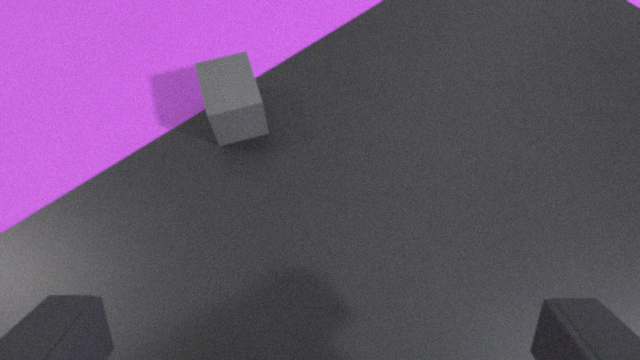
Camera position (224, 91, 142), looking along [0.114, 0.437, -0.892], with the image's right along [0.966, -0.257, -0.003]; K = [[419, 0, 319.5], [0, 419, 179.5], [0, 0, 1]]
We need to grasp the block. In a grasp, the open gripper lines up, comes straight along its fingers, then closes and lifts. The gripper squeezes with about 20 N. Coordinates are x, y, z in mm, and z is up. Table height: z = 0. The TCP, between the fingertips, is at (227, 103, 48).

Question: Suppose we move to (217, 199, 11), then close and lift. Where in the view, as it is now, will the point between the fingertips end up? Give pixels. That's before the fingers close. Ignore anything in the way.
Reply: (233, 97)

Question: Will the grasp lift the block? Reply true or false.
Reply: true
